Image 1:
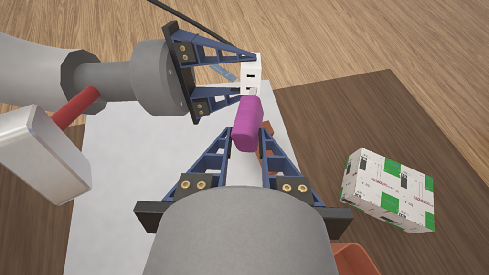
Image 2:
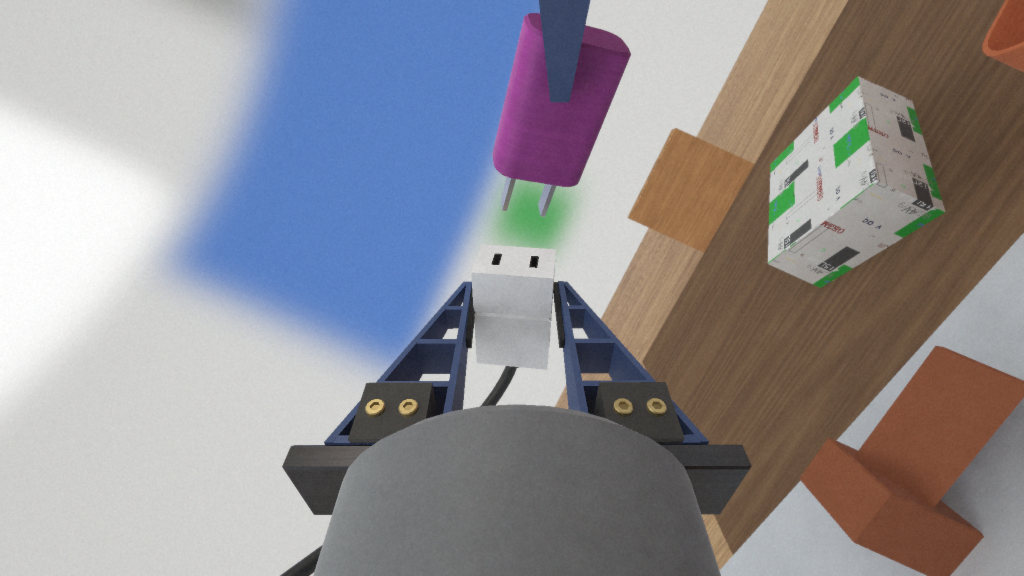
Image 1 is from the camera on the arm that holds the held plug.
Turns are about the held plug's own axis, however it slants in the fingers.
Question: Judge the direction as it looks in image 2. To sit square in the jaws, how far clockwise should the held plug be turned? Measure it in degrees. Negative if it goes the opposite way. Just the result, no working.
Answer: 15

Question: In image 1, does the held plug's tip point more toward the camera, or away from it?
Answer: away

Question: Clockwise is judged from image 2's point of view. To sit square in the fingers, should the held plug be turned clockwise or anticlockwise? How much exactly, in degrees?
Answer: clockwise, 15 deg
